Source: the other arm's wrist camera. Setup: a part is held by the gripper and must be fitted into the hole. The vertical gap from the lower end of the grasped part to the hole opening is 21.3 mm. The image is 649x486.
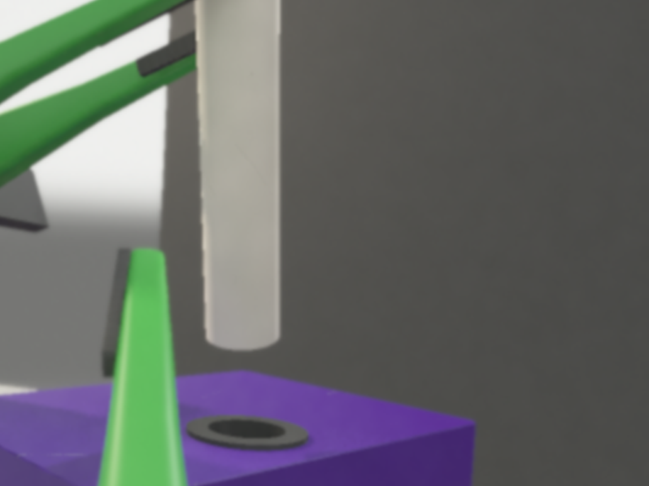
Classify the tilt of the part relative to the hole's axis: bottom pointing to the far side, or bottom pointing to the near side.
far side
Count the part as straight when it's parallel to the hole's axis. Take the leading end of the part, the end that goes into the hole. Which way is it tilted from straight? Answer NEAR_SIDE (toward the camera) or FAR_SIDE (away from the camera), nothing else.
FAR_SIDE
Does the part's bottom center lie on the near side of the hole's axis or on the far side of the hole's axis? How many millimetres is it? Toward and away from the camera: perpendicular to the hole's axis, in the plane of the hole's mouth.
far side, 1 mm
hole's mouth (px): (246, 428)
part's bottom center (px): (242, 335)
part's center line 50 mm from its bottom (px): (239, 112)
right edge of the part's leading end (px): (278, 335)
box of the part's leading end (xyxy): [206, 322, 278, 349]
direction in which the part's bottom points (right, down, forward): [0.05, 0.94, 0.32]
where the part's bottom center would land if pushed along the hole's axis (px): (237, 427)
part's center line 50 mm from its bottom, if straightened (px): (253, 114)
